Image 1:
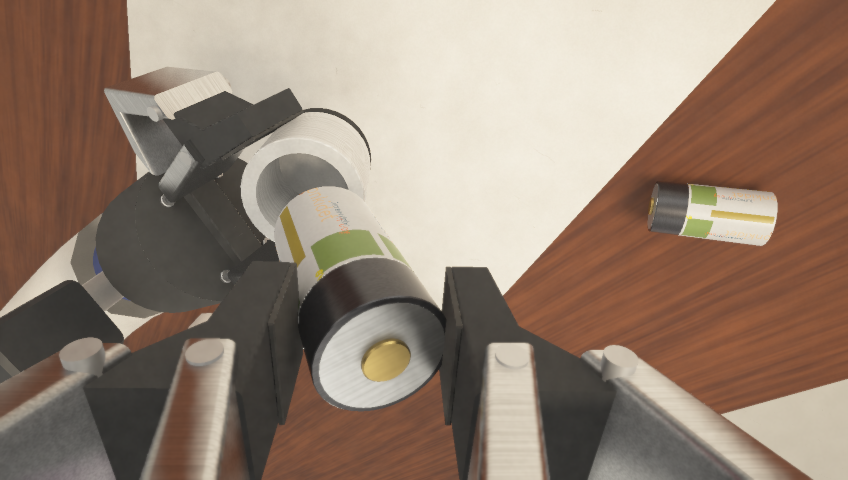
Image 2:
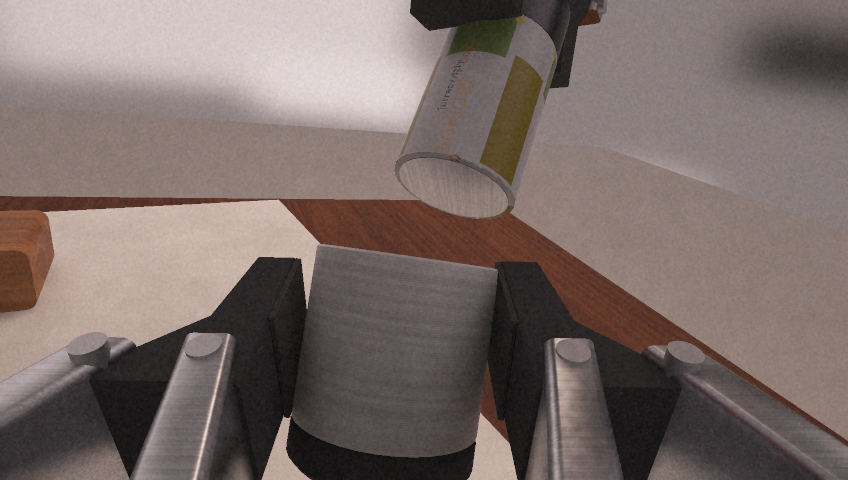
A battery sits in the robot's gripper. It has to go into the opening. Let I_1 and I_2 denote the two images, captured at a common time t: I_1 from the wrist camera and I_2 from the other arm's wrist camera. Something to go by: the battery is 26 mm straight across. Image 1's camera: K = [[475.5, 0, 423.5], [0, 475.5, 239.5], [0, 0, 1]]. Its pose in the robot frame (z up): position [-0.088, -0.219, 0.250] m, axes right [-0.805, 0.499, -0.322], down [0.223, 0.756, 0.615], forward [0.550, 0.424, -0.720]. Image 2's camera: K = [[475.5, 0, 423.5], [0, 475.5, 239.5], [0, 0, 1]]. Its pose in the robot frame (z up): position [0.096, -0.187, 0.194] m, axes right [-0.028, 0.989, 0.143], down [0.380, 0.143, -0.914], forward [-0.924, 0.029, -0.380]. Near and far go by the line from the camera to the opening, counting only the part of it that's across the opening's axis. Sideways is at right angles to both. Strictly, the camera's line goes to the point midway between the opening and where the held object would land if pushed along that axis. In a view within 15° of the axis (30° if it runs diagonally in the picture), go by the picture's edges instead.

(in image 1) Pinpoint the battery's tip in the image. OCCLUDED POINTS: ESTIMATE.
(325, 232)

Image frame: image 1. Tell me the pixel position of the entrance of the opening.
(303, 198)

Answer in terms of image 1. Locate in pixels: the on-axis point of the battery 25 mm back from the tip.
(349, 282)

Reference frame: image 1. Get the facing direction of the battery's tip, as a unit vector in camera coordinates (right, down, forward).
[-0.38, -0.46, 0.80]

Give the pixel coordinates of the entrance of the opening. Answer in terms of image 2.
(408, 256)

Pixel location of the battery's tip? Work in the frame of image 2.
(452, 190)

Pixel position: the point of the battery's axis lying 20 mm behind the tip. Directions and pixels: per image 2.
(480, 112)

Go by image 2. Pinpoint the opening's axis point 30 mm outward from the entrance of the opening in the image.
(430, 105)

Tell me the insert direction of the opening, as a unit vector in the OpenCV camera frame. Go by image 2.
[-0.14, 0.99, -0.05]

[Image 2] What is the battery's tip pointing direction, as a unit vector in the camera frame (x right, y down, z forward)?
[-0.32, 0.89, -0.32]

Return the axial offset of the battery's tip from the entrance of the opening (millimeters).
14.9

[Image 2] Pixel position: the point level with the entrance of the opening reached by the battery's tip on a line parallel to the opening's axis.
(442, 261)

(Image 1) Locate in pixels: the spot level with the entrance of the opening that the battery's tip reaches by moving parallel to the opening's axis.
(332, 209)

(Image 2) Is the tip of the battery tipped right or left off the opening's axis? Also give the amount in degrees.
11° left

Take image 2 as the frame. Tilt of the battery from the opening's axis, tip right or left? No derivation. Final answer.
left

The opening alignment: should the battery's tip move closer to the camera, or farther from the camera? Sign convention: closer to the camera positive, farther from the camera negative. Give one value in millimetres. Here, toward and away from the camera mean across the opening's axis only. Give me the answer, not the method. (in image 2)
5.3

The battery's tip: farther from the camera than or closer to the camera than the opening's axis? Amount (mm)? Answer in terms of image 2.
5.3 mm farther

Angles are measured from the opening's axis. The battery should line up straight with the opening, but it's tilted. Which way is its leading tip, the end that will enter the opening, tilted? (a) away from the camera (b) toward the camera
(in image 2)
b
